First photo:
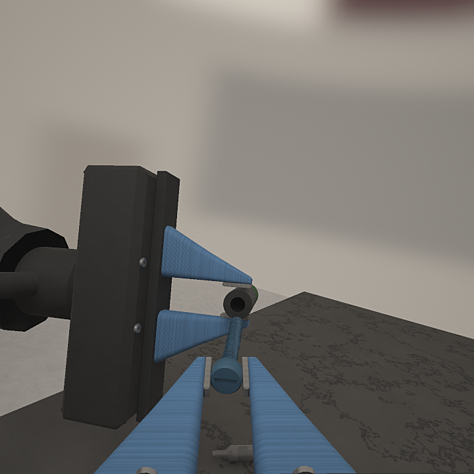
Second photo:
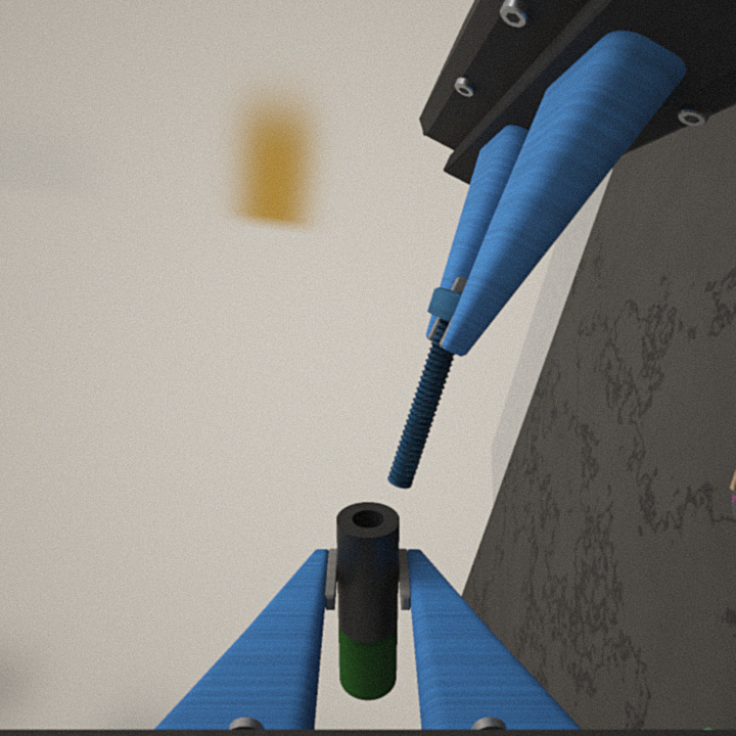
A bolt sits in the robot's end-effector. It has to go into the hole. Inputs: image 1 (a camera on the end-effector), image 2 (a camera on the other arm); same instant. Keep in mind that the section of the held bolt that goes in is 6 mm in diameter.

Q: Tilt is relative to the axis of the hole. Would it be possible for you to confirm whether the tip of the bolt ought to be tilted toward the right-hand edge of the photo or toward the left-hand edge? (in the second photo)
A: It ought to be tilted toward the right-hand edge.
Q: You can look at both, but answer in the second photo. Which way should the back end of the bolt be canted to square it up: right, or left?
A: It should be canted left.
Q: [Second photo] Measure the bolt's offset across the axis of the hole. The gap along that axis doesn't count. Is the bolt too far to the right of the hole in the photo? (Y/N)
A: Y
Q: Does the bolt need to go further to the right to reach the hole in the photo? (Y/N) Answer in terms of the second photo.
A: N
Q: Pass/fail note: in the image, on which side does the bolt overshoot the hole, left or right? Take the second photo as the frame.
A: Right
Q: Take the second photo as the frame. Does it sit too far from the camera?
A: Yes.
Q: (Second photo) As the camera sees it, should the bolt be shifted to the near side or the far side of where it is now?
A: the near side
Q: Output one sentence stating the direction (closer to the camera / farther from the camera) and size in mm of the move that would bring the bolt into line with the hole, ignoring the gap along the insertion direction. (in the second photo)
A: Move it 1 mm closer to the camera.
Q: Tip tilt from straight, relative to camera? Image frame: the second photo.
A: 3.7° toward the camera.
